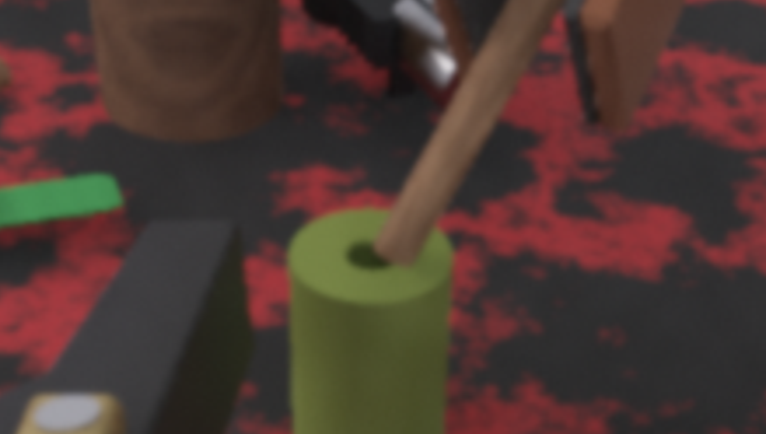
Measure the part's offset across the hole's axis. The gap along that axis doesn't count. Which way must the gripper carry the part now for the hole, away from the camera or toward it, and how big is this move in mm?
Away from the camera, 2 mm.
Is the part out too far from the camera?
No
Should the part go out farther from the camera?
Yes
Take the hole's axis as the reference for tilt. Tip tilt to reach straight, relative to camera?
7° away from the camera.
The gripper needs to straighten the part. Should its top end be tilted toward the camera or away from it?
toward
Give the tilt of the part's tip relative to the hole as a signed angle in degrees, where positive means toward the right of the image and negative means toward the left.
-25°
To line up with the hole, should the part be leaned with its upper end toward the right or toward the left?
Its upper end should be leaned toward the left.
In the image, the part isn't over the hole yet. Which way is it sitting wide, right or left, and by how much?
Right, 2 mm
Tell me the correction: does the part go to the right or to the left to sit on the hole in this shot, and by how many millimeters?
To the left, 2 millimeters
